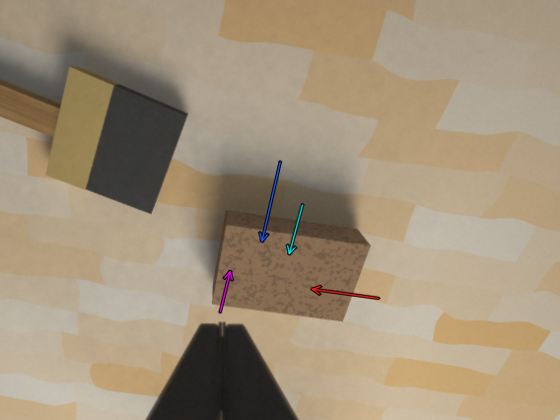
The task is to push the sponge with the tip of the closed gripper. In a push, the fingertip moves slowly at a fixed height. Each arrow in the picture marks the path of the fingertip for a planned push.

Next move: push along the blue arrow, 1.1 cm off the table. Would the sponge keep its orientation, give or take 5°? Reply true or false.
false
